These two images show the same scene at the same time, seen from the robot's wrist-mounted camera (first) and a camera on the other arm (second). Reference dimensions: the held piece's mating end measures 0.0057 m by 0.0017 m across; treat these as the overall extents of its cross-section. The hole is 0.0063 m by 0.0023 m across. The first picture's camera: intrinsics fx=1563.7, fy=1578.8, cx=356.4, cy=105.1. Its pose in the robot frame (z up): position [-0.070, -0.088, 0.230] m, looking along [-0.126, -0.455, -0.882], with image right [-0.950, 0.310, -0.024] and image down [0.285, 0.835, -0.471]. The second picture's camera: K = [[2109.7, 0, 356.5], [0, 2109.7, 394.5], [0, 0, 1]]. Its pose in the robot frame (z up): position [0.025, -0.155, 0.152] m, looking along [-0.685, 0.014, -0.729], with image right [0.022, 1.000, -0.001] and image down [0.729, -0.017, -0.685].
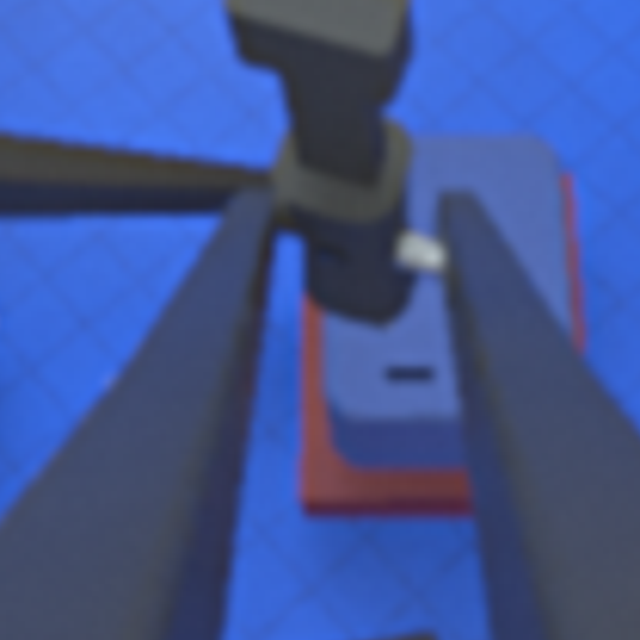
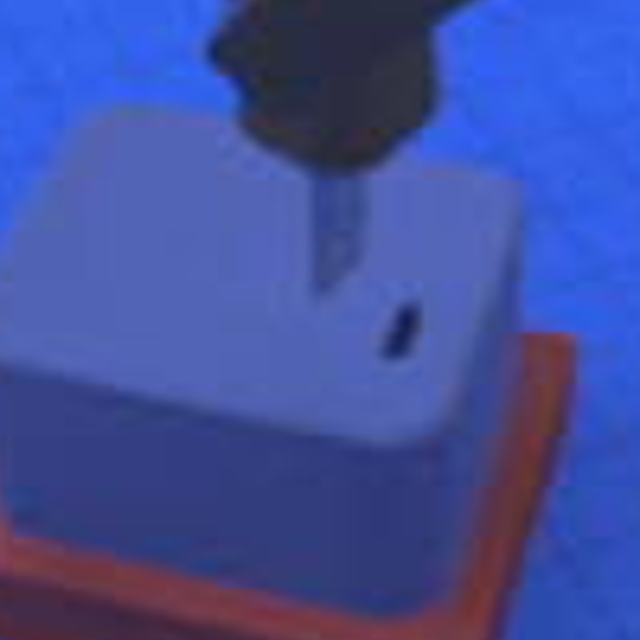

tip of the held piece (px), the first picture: x=369, y=320
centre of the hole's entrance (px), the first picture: x=409, y=374
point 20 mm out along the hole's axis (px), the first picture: x=410, y=319
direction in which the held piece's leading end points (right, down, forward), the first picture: [0.06, 0.45, 0.89]
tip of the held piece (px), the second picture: x=336, y=276
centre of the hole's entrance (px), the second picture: x=403, y=331
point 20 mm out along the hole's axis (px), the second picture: x=407, y=134
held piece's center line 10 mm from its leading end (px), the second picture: x=337, y=178
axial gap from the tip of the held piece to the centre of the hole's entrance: 9.5 mm
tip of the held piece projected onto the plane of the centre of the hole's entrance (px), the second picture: x=337, y=365
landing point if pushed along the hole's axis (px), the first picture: x=370, y=346
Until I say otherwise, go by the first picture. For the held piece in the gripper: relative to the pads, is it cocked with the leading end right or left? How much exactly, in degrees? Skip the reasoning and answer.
right, 3.5 deg
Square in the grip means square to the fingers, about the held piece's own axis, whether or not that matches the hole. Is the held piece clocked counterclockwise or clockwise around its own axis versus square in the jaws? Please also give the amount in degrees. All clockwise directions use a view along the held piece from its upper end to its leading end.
Unclear from this view: probably between 30.0 deg clockwise and 2.0 deg clockwise. A closer look or another angle would help.
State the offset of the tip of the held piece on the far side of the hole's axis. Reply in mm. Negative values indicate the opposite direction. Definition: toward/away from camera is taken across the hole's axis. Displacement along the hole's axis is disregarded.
3.9
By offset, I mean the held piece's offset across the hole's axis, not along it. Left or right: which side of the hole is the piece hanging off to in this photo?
left
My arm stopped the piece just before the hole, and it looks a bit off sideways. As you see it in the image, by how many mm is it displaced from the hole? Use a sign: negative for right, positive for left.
+5.0 mm
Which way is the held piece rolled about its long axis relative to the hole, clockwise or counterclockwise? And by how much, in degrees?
Can't tell exactly from this view: somewhere between 24.0 deg clockwise and 4.0 deg counterclockwise. A closer look or another angle would help.
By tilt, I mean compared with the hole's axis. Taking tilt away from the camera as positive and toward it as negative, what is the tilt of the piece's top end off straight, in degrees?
-1.5°
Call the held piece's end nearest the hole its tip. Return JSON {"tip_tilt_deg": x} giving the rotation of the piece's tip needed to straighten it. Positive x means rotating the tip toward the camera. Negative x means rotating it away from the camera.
{"tip_tilt_deg": 1.5}
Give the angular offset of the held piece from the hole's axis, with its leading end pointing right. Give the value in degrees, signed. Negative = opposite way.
2.1
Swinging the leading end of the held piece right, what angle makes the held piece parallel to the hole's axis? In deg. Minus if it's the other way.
-2.1
